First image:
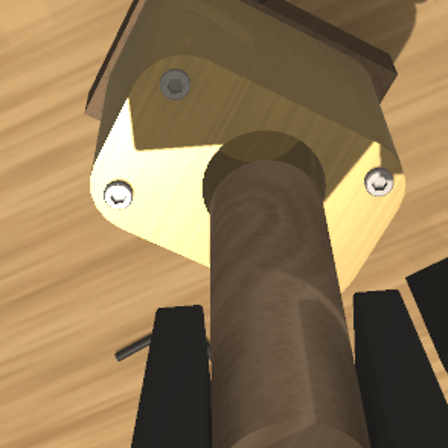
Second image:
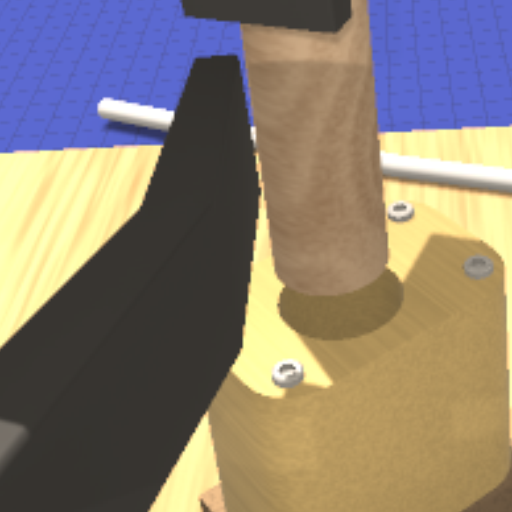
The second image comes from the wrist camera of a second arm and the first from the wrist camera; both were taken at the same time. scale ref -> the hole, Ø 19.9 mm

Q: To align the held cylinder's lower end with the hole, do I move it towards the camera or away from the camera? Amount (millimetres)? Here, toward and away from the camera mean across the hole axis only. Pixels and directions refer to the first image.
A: Towards, 1 mm
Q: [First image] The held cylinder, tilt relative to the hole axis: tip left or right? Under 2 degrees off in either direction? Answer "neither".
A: neither
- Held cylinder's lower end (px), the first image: [266, 213]
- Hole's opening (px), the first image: [264, 188]
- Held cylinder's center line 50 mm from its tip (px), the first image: [285, 393]
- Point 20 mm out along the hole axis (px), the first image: [270, 245]
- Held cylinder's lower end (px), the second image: [331, 258]
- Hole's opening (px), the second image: [341, 297]
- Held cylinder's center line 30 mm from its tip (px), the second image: [312, 89]
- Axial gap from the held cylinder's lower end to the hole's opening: 7 mm
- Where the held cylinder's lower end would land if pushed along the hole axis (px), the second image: [336, 296]
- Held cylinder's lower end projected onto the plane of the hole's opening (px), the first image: [264, 193]
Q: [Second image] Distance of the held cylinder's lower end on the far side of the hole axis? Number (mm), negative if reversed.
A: 0
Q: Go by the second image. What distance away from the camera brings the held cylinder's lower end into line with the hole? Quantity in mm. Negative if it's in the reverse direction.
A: 0
